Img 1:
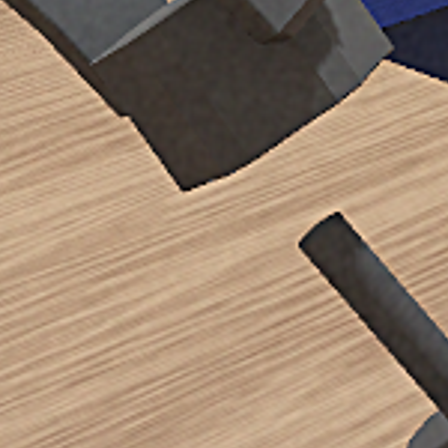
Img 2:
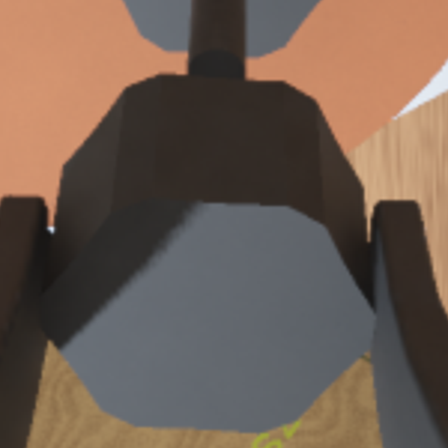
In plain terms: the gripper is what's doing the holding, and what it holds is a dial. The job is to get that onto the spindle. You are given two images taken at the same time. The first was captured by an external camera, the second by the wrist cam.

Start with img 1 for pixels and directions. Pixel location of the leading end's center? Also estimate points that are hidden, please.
(286, 120)
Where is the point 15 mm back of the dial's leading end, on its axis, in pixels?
(220, 27)
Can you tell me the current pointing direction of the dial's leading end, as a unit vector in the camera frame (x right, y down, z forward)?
[0.58, 0.81, 0.04]
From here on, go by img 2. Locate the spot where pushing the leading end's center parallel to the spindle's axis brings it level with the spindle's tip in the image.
(214, 129)
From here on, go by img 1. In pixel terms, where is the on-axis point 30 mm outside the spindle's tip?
(169, 56)
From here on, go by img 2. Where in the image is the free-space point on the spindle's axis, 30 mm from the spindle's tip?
(211, 221)
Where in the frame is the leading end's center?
(212, 189)
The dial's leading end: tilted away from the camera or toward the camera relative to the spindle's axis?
toward
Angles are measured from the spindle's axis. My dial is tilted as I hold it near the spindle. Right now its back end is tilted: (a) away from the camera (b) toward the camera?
a
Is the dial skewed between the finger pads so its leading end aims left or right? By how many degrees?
right, 0.1°
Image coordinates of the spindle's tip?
(216, 76)
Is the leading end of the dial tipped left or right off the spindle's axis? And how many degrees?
0.0°
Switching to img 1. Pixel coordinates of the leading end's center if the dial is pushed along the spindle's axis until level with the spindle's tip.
(350, 195)
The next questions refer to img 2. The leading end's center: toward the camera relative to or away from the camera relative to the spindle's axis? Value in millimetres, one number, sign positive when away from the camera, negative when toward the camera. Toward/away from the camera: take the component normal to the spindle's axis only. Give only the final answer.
7.1
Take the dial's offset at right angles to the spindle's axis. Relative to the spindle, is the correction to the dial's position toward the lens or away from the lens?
Toward the lens
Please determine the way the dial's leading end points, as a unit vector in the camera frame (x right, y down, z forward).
[-0.02, -0.54, 0.84]
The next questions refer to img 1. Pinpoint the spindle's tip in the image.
(319, 230)
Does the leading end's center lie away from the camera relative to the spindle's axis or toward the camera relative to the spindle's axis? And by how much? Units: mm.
away, 3.7 mm
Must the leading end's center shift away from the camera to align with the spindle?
no
